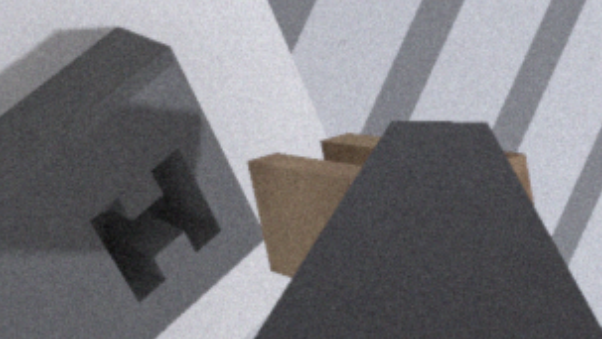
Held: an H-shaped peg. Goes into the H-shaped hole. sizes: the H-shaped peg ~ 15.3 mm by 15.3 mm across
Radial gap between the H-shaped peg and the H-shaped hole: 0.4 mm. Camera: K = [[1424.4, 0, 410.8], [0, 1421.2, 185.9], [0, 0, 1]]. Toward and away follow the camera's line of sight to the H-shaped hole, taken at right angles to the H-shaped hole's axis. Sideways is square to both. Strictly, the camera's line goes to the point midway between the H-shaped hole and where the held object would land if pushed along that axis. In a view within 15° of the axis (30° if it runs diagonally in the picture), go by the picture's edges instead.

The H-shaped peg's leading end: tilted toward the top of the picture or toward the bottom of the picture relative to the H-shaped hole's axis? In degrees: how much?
down, 5°

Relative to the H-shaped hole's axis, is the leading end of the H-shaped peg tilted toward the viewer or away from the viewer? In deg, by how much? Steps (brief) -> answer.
Leading end at [309, 201]
10 mm back along its center line: [343, 208]
If it were straight, that would be at [359, 224]
The difference has a component of 17.7 px toward the viewer
At about 5.29 px/mm, that's 17.7 / 5.29 = 3.3 mm
Its back end leans asin(3.3 / 10) = 19° that way, so its leading end points away from the viewer
=> away, 19°

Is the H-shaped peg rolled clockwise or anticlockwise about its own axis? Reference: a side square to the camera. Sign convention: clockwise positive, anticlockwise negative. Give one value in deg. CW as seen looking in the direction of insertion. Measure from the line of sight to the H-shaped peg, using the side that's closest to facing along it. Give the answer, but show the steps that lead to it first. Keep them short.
Across its leading end, its midline runs from [298, 146] to [321, 255]
Square to the camera, that would run from [322, 146] to [297, 256]
So it's rolled about 27° anticlockwise
=> -27

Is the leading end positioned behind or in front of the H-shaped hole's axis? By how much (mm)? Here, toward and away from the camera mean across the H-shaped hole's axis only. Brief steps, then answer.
Leading end at [309, 201], H-shaped hole at [158, 226]
Gap along the axis ≈ 16.8 mm
Pushed straight in, it lands at [233, 166]
Its miss has a component of 39.9 px away from the viewer
Scale that way ≈ 5.43 px/mm
Offset = 39.9 / 5.43 = 7.3 mm
=> behind, 7.3 mm

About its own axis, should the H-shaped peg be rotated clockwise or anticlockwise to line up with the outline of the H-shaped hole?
anticlockwise
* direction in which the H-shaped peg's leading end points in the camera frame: [-0.49, -0.09, 0.86]
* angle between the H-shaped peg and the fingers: 37°
